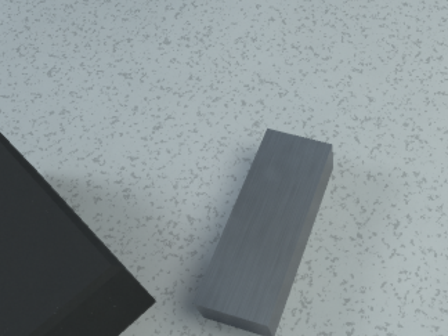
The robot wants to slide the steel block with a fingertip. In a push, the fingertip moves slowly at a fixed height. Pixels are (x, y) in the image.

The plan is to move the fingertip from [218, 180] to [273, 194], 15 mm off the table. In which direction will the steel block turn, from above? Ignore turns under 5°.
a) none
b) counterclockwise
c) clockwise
c
